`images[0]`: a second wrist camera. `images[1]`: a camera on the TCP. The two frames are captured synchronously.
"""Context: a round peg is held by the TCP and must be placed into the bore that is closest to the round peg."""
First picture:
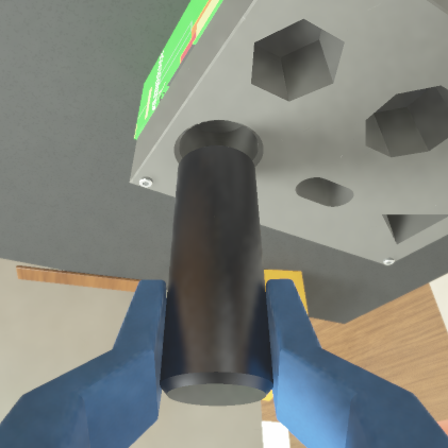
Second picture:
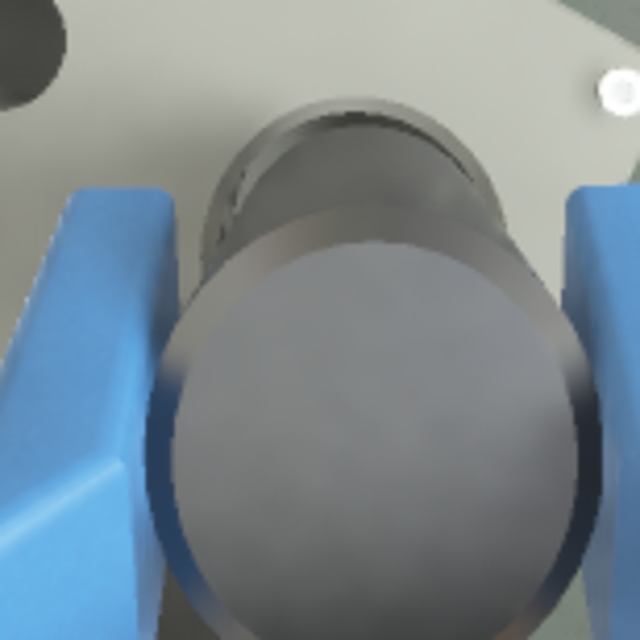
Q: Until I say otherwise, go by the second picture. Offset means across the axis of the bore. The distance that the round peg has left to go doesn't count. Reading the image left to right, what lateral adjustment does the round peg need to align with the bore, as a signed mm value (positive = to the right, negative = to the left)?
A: -0.9 mm
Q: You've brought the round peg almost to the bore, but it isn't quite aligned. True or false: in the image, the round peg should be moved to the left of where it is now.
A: True
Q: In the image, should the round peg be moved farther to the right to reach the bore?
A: No
